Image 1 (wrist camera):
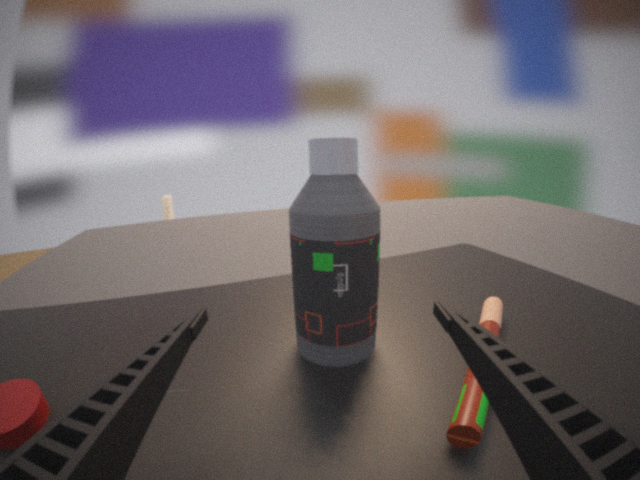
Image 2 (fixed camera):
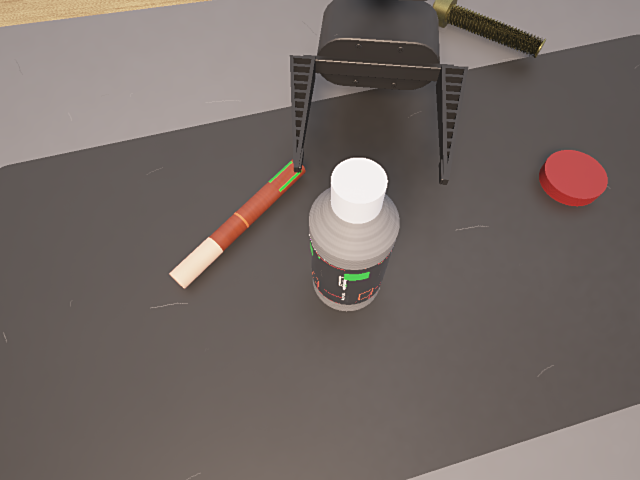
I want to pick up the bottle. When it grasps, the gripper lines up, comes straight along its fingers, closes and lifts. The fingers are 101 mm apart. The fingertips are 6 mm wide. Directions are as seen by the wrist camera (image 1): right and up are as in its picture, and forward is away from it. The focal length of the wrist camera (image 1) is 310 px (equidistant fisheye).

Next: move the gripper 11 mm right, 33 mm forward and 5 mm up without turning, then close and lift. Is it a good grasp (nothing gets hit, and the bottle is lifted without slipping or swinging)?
No.
